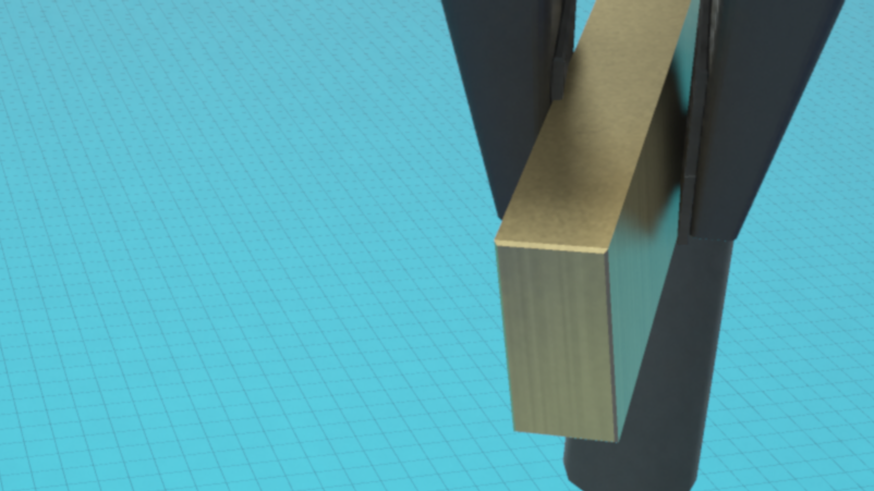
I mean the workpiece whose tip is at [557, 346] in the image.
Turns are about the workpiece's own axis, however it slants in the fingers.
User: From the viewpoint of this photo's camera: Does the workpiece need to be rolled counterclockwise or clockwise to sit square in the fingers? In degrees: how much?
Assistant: 6° clockwise
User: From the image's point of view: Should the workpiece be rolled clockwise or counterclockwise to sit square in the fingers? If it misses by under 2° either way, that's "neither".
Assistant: clockwise
